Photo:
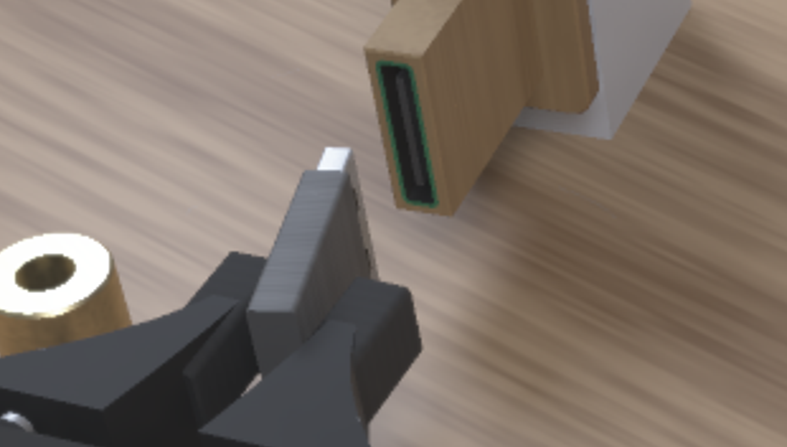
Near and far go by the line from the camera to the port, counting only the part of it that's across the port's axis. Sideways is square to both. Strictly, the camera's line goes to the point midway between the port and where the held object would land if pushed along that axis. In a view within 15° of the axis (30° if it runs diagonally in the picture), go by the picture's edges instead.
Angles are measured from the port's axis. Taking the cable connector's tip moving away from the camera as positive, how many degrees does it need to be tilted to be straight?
-7°

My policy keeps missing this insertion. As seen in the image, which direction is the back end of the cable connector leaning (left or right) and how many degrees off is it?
Right, 9 degrees

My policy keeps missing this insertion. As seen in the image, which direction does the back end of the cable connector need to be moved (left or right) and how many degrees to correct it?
Left, 9 degrees

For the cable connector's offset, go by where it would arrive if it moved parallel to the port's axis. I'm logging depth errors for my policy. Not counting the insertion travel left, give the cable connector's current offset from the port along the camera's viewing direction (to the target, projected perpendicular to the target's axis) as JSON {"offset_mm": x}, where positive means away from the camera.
{"offset_mm": 1}

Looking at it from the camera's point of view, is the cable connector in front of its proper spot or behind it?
behind
